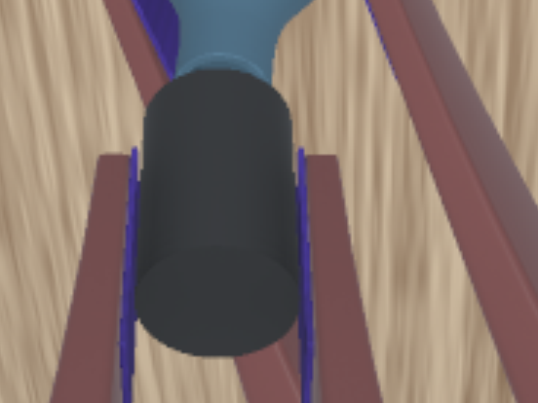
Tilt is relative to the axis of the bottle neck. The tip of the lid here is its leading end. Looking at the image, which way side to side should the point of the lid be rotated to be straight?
Right

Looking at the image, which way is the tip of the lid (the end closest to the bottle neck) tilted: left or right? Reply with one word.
left
